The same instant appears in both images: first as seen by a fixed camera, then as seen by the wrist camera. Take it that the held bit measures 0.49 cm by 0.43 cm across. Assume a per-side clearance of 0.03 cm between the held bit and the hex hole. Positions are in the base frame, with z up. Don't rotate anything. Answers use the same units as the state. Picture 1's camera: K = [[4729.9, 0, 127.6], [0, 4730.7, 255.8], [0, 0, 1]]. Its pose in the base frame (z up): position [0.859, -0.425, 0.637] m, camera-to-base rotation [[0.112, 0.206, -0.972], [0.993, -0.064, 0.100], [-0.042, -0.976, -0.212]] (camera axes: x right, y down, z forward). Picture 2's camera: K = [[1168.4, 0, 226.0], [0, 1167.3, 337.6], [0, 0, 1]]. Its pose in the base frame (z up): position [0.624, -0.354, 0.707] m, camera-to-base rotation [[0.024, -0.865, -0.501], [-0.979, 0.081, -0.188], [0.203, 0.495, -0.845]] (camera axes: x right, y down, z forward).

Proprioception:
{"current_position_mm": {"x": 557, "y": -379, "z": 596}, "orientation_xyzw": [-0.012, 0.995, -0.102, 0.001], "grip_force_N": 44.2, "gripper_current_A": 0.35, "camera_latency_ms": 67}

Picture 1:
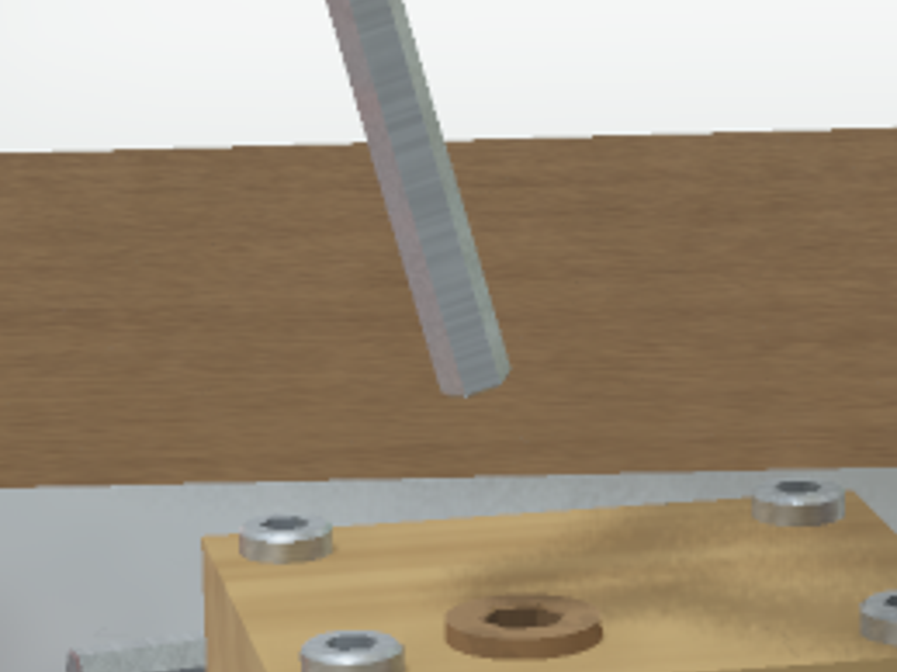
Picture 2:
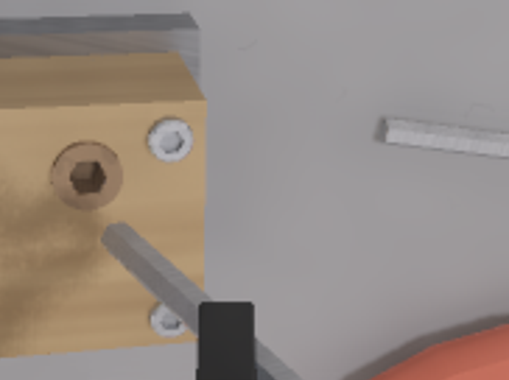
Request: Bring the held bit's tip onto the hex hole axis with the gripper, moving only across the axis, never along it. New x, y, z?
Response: {"x": 559, "y": -377, "z": 596}
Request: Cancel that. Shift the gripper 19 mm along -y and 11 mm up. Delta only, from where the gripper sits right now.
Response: {"x": 0, "y": -19, "z": 11}
